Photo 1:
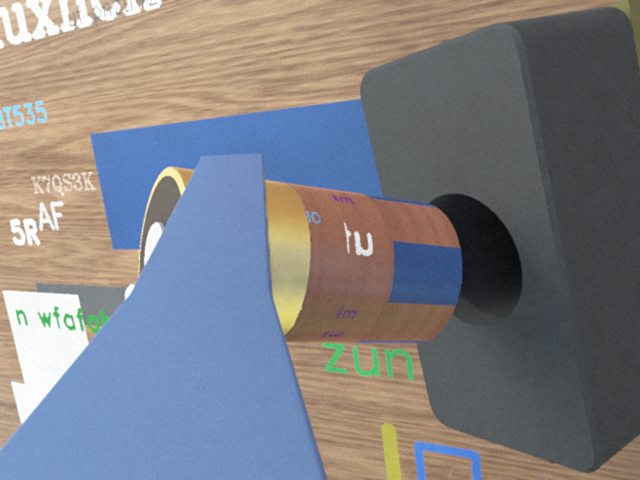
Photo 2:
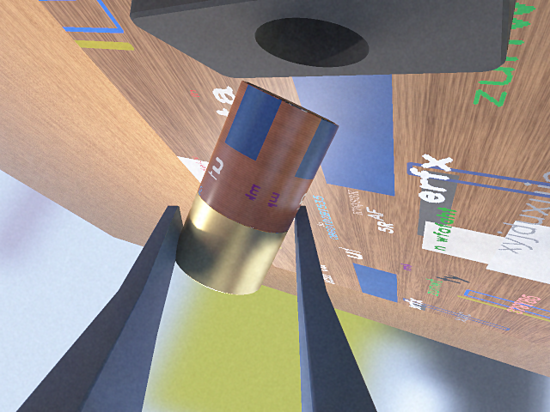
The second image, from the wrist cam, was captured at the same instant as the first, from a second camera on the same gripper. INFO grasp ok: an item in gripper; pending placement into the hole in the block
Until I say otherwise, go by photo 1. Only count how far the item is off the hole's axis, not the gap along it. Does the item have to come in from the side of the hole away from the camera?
No
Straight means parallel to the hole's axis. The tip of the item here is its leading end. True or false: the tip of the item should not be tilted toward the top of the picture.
False
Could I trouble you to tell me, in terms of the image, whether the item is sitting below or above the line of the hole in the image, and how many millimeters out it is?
Above, 2.0 mm
